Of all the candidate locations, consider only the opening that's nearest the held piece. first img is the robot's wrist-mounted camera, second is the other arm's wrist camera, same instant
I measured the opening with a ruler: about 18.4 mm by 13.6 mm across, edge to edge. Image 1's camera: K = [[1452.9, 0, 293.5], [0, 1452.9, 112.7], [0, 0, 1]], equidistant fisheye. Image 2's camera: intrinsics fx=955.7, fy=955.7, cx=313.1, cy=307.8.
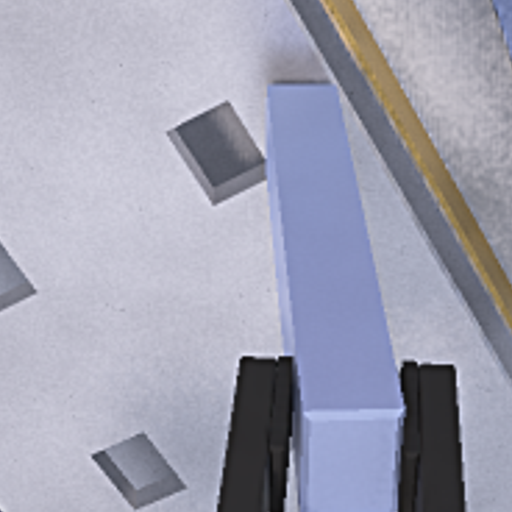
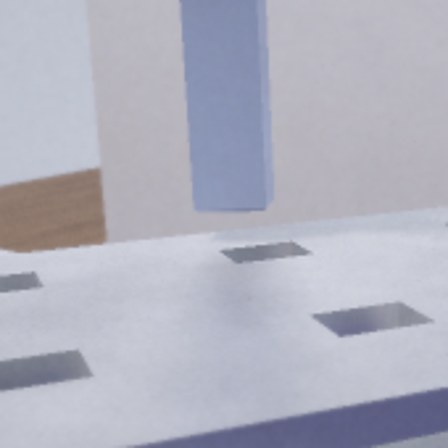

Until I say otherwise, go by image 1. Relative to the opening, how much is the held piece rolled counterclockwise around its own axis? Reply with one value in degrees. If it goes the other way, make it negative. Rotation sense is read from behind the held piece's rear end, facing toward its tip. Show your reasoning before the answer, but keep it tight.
Across its tip, its midline runs from (270, 126) to (329, 125)
Matched to the opening, that would run from (274, 138) to (326, 112)
So it's rolled about 29° clockwise
So: -29

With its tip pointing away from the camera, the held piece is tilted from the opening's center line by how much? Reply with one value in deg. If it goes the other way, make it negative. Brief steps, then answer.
Tip at (300, 125)
50 mm back along its center line: (321, 269)
If it were straight, that would be at (316, 272)
The difference has a component of 2.6 px towards the camera
At about 5.54 px/mm, that's 2.6 / 5.54 = 0.5 mm
Its rear end leans asin(0.5 / 50) = 1° that way, so its tip points away from the camera
So: 1

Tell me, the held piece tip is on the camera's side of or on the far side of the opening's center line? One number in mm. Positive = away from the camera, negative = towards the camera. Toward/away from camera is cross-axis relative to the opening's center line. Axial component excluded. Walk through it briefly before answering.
Image 1: tip at (300, 125), opening at (220, 153)
Image 2: tip at (235, 207), opening at (265, 252)
Let g be the gap along the axis, d the offset away from image 1's camera, and s the offset to the right in image 1
s ≈ 15.1 mm
In image 1 it looks -5.1 mm out along the axis: 0.46 g + 0.88 d - 0.05 s = -5.1
In image 2 it looks 10.9 mm out along the axis: 0.97 g - 0.03 d + 0.24 s = 10.9
Solving: g = 7.2 mm, d = -8.7 mm
So: -8.7

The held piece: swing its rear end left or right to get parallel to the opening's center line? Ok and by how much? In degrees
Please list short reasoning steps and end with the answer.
Tip at (300, 125)
50 mm back along its center line: (321, 269)
If it were straight, that would be at (316, 272)
The difference has a component of 5.5 px right
At about 6.57 px/mm, that's 5.5 / 6.57 = 0.8 mm
Its rear end leans asin(0.8 / 50) = 1° that way, so its tip points left
So: 1° left

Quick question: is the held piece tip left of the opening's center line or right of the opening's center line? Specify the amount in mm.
15.1 mm right
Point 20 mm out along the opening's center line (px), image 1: (220, 206)
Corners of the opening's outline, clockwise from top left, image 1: (165, 132), (228, 99), (275, 175), (213, 206)
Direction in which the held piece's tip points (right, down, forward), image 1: [-0.06, -0.43, 0.90]
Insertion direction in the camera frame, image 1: [-0.05, -0.44, 0.90]
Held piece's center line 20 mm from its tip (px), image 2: (230, 122)
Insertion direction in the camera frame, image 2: [0.02, 0.95, 0.30]
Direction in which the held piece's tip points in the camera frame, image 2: [0.03, 0.96, 0.28]
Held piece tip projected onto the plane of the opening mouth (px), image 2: (236, 237)
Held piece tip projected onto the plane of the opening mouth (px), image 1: (298, 108)

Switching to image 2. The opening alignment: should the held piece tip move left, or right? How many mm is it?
6.7 mm right

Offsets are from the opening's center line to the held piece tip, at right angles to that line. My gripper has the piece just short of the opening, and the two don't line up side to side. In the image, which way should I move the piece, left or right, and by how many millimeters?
Right, 6.7 mm
